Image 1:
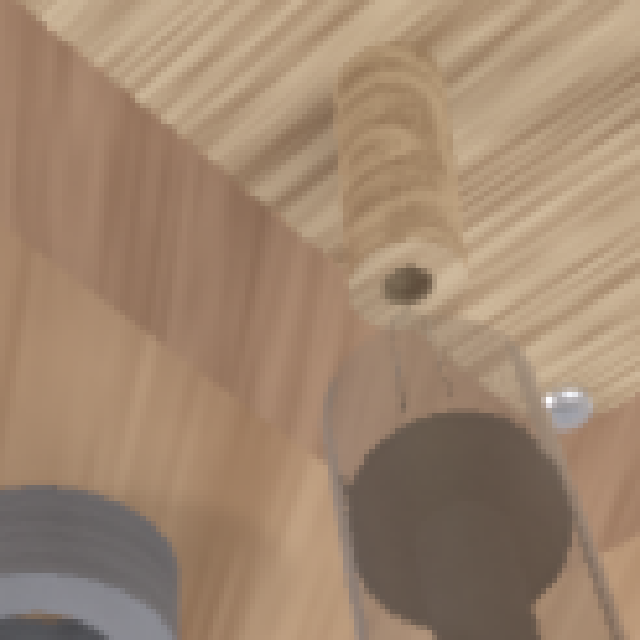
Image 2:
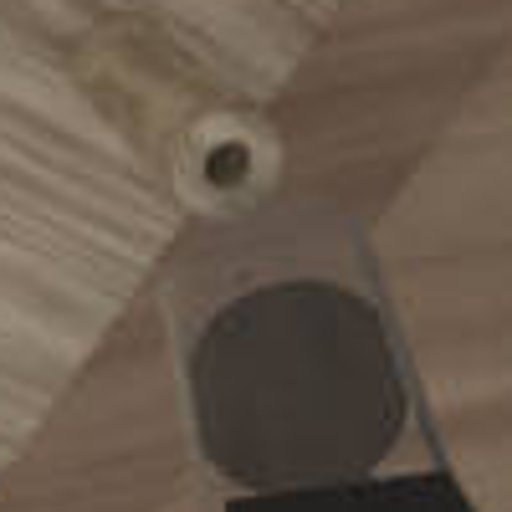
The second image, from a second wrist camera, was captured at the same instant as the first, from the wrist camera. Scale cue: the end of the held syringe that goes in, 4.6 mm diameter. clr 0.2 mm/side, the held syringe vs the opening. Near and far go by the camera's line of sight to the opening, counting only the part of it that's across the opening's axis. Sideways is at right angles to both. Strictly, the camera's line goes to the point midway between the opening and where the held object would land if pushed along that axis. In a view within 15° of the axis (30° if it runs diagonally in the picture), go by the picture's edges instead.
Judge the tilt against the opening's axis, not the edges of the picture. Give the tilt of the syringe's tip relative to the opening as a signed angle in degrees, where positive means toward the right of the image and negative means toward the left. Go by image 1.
-4°
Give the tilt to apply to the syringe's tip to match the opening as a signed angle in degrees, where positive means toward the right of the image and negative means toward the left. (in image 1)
+4°
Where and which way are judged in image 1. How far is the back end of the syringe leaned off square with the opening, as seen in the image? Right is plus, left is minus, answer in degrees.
4°
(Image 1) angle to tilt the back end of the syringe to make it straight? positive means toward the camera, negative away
-17°
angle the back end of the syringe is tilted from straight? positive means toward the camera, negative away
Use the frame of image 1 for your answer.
+17°
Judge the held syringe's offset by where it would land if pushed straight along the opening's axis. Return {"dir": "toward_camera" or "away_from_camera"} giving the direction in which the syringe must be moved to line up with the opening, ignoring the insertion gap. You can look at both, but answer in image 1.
{"dir": "away_from_camera"}
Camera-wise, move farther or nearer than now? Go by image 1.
Farther
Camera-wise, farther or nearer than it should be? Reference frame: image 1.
Nearer
